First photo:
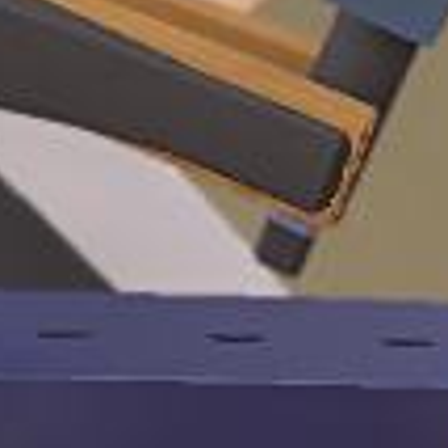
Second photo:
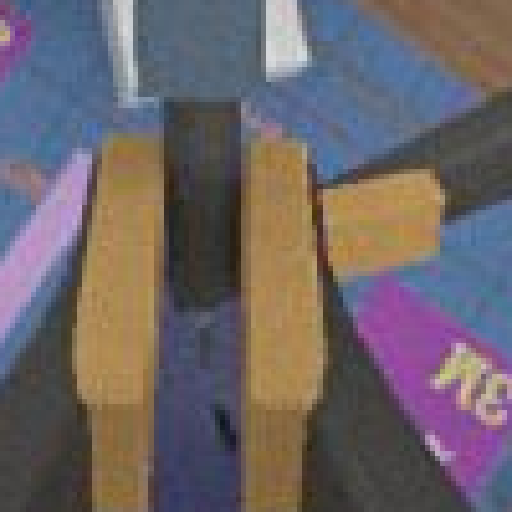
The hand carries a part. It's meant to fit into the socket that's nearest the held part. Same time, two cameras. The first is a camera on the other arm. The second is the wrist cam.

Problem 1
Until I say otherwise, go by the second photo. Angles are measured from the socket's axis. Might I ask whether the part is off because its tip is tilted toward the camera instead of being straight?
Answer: Yes
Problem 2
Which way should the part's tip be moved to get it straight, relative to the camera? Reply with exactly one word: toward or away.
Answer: away
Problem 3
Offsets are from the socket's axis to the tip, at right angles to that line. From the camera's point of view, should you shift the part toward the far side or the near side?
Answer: The near side
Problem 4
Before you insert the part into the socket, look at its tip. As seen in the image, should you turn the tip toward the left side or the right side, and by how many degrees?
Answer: The left side, 3 degrees
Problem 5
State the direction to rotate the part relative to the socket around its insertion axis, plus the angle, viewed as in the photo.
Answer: counterclockwise, 17°
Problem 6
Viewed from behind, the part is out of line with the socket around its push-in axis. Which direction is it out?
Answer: Clockwise
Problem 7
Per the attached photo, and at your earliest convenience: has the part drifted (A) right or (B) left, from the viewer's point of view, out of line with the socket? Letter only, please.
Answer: B
